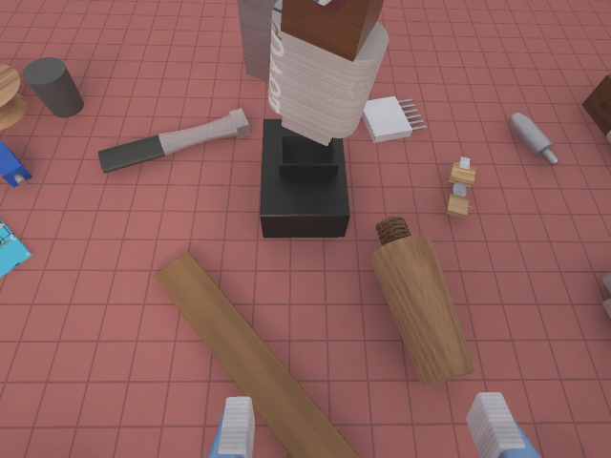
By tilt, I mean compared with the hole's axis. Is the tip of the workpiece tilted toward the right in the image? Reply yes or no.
no

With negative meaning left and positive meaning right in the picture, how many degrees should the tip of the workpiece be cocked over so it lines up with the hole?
5°

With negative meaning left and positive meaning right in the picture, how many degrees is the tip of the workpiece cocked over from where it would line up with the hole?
-5°

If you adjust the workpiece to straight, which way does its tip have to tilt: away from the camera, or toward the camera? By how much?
Toward the camera, 5 degrees

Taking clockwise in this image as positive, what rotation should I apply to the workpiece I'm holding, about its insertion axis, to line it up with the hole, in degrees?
-26°

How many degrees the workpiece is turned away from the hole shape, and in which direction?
26° clockwise
